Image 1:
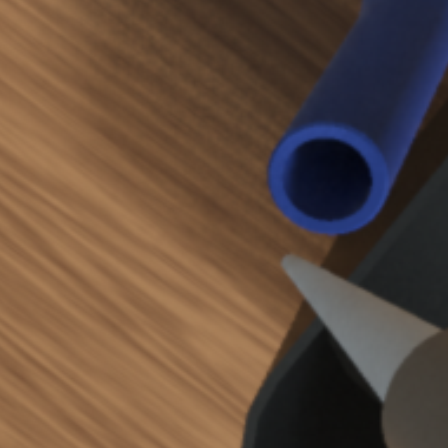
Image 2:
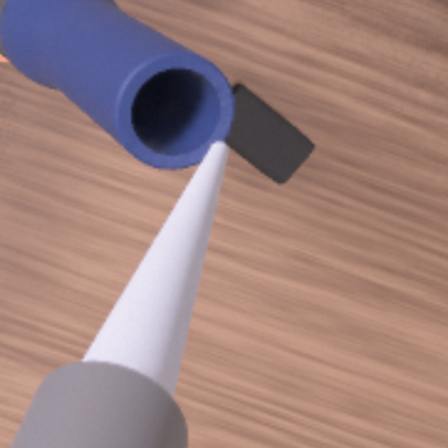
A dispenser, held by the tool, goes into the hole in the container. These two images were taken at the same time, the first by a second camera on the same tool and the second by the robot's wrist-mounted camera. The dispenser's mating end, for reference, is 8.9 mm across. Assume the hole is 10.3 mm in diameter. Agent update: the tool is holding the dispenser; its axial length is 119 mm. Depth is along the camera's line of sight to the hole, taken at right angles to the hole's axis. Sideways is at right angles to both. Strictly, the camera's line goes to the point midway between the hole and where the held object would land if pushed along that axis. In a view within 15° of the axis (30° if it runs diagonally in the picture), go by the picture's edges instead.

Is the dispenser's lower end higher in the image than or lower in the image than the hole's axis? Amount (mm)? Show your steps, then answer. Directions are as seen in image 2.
Tip at (219, 149), hole at (175, 112)
Gap along the axis ≈ 20.1 mm
Pushed straight in, it lands at (168, 112)
Its miss has a component of 0.0 px up in the image
Scale that way ≈ 8.55 px/mm
Offset = 0.0 / 8.55 = 0.0 mm
Answer: 0.0 mm
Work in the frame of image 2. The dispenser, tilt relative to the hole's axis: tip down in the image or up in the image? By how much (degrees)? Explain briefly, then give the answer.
Tip at (219, 149)
30 mm back along its center line: (153, 314)
If it were straight, that would be at (322, 223)
The difference has a component of 106.3 px down in the image
At about 10.91 px/mm, that's 106.3 / 10.91 = 9.7 mm
Its back end leans asin(9.7 / 30) = 19° that way, so its tip points up in the image
Answer: Up, 19°
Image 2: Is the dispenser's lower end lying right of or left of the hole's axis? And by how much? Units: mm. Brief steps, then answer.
Tip at (219, 149), hole at (175, 112)
Gap along the axis ≈ 20.1 mm
Pushed straight in, it lands at (168, 112)
Its miss has a component of 6.9 px left
Scale that way ≈ 8.69 px/mm
Offset = 6.9 / 8.69 = 0.8 mm
Answer: Left, 0.8 mm
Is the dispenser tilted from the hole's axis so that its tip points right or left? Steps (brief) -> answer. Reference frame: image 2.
Tip at (219, 149)
30 mm back along its center line: (153, 314)
If it were straight, that would be at (322, 223)
The difference has a component of 144.9 px left
At about 11.33 px/mm, that's 144.9 / 11.33 = 12.8 mm
Its back end leans asin(12.8 / 30) = 25° that way, so its tip points right
Answer: Right
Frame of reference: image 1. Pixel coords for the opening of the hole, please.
(327, 179)
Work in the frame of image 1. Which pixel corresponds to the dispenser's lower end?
(290, 262)
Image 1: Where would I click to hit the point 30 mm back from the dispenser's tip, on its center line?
(391, 347)
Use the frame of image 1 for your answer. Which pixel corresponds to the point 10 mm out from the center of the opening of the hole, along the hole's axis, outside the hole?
(306, 217)
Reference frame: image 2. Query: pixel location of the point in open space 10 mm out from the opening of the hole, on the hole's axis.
(200, 129)
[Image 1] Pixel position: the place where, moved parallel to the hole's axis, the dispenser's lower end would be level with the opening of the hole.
(333, 181)
